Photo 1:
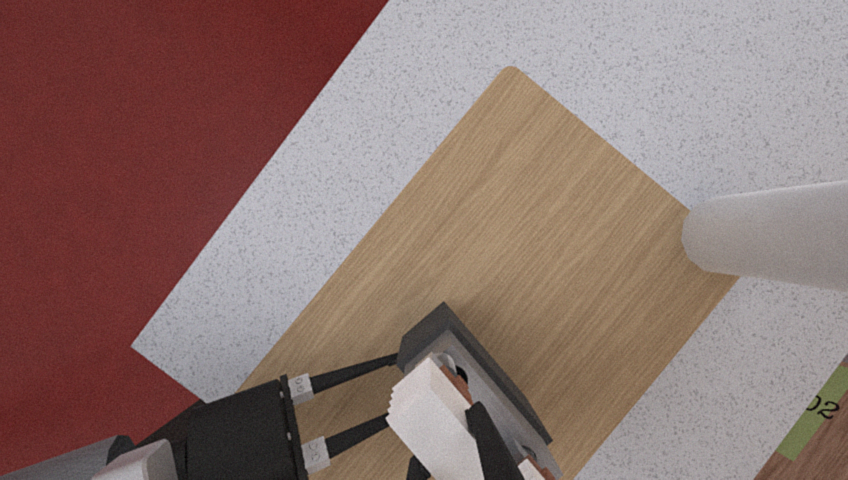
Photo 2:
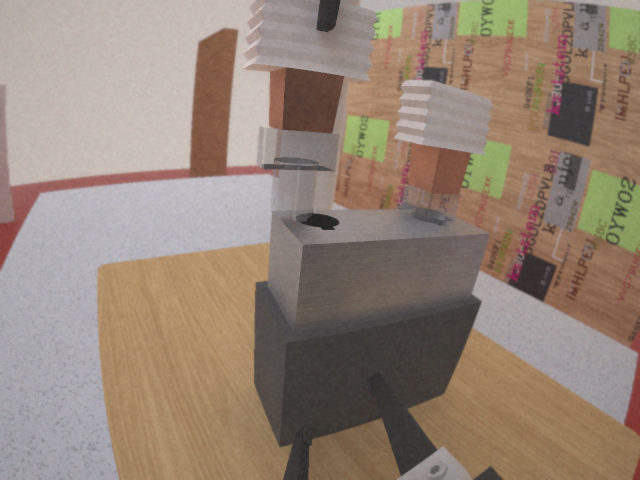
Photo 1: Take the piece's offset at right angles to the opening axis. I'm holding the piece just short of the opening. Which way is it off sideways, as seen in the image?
Left.

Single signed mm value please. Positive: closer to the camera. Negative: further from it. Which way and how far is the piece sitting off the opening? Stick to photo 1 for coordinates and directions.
12

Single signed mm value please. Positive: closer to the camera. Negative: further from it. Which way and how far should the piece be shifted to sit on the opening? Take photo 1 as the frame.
-12

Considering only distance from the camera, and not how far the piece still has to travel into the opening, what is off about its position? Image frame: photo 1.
It is too close to the camera
